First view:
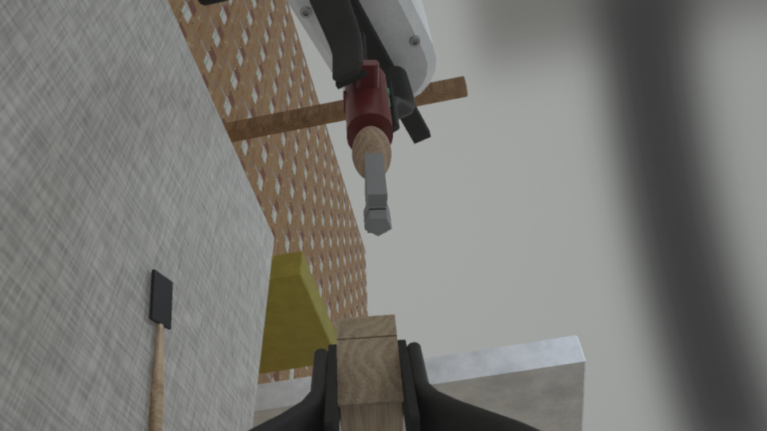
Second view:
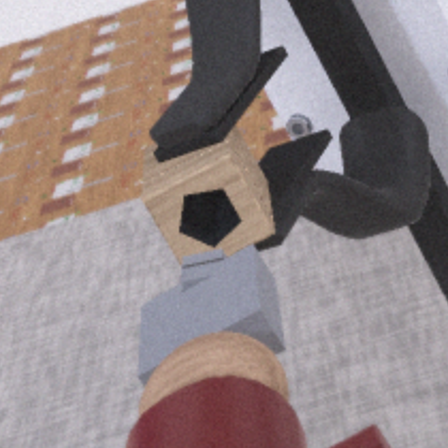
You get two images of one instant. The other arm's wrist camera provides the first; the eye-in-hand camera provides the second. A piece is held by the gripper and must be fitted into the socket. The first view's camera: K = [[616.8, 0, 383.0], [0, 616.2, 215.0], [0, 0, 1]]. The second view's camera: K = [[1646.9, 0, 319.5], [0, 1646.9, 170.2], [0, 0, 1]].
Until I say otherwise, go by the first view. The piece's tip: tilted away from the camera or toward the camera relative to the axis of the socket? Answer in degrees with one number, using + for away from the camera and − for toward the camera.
0

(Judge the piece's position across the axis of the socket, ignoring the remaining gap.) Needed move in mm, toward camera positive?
-2.0 mm

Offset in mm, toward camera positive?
2.0 mm
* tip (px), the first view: [378, 226]
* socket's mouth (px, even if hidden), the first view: [366, 333]
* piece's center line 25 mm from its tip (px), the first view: [373, 172]
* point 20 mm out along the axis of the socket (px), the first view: [362, 273]
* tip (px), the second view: [208, 276]
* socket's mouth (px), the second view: [208, 217]
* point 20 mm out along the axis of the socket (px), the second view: [210, 269]
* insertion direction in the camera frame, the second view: [-0.08, -0.33, 0.94]
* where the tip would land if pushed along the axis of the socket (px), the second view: [204, 180]
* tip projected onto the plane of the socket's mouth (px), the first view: [387, 326]
